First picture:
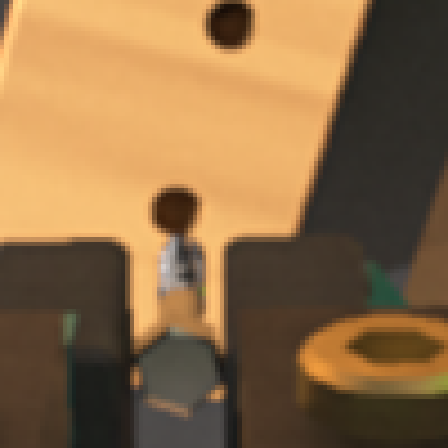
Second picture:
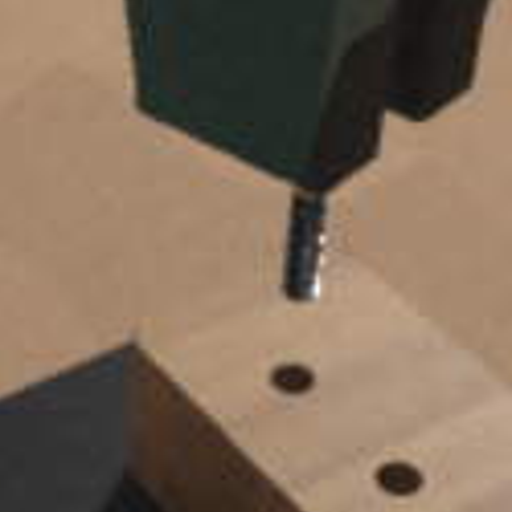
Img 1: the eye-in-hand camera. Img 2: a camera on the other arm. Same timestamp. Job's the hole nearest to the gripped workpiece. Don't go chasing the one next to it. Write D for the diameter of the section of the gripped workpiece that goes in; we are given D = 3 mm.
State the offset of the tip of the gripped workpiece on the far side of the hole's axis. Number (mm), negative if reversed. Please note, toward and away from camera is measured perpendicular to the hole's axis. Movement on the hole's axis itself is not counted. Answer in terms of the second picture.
0.0
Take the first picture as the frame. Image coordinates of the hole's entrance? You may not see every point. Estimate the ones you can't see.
(176, 211)
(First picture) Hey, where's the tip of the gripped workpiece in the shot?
(182, 255)
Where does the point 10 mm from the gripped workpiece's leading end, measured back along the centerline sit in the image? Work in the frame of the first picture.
(180, 309)
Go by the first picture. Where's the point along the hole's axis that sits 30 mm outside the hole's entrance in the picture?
(198, 377)
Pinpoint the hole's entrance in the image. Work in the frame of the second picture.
(292, 378)
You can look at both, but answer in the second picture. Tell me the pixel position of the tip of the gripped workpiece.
(298, 292)
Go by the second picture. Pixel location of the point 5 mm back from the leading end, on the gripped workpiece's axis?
(304, 242)
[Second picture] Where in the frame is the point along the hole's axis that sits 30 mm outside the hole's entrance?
(315, 78)
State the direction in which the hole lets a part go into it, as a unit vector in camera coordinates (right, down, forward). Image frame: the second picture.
[-0.02, 0.75, 0.66]
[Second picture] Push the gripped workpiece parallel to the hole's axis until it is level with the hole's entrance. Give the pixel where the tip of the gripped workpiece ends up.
(292, 378)
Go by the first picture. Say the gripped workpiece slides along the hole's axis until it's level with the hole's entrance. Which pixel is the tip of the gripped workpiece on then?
(176, 211)
